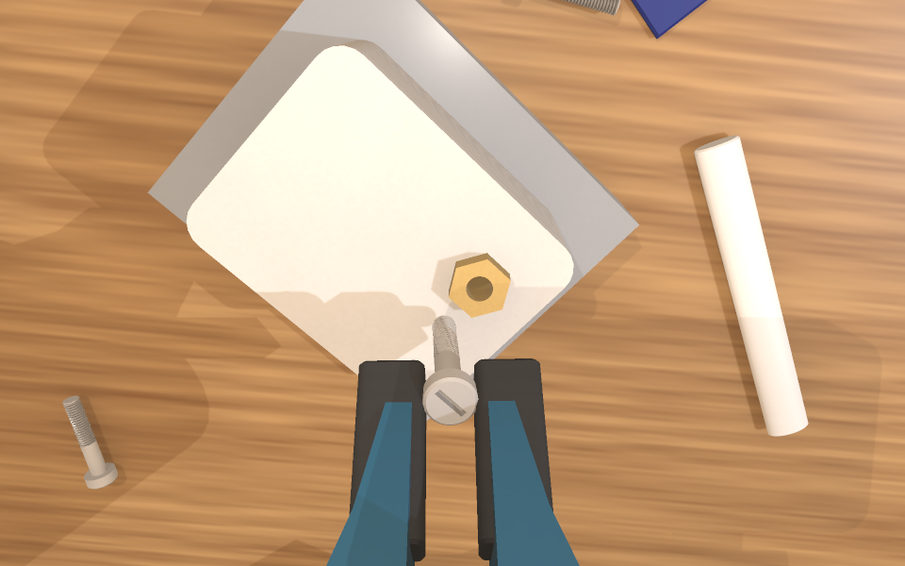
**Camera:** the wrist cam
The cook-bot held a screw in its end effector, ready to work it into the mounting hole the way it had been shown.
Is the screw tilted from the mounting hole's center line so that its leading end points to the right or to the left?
left
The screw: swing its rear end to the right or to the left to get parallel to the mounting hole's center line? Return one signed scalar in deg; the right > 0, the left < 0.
-3.4
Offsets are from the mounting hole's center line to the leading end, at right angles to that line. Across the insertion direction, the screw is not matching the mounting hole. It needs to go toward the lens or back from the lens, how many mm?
Toward the lens, 6 mm.
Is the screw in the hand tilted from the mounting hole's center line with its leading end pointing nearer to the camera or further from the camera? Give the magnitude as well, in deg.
nearer, 1.3 degrees
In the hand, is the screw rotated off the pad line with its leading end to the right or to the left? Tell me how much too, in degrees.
left, 2.2 degrees
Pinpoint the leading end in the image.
(443, 325)
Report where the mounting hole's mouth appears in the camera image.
(479, 289)
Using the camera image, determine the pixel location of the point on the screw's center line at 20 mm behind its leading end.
(449, 386)
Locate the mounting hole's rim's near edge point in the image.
(479, 276)
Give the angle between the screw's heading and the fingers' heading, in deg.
34.7 degrees
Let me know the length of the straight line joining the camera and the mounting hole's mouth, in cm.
11.7 cm
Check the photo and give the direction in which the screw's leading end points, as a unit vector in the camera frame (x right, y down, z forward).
[-0.05, -0.37, 0.93]
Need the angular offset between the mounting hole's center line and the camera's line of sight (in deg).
21.3 degrees
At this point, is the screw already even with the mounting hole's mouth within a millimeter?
yes
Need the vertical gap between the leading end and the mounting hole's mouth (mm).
0 mm
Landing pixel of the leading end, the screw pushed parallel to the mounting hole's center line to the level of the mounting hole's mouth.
(443, 324)
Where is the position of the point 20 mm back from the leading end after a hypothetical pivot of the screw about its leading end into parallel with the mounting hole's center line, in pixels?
(440, 383)
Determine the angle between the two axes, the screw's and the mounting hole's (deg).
3.7 degrees
